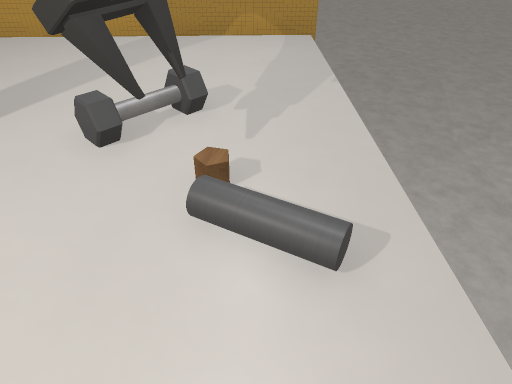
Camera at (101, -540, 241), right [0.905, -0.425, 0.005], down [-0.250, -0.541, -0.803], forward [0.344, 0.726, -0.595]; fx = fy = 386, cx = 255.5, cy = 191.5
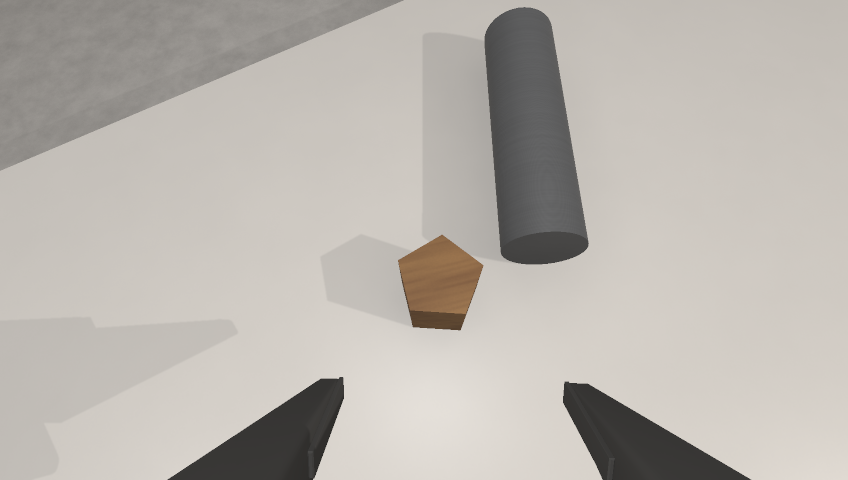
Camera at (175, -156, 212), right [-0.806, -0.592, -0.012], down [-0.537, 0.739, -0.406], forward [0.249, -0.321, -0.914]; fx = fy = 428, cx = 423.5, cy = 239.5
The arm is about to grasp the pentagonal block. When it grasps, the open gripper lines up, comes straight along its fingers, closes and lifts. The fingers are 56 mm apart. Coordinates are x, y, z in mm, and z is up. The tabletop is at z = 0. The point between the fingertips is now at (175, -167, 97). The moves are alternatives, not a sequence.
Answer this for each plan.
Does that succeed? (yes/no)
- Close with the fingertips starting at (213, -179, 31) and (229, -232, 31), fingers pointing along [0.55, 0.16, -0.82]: no
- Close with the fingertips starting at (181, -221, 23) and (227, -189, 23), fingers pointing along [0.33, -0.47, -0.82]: yes
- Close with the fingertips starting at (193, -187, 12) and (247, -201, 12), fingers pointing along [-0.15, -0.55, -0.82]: no
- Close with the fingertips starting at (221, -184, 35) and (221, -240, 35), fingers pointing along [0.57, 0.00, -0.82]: no
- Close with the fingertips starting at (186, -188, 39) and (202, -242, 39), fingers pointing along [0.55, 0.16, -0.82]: no
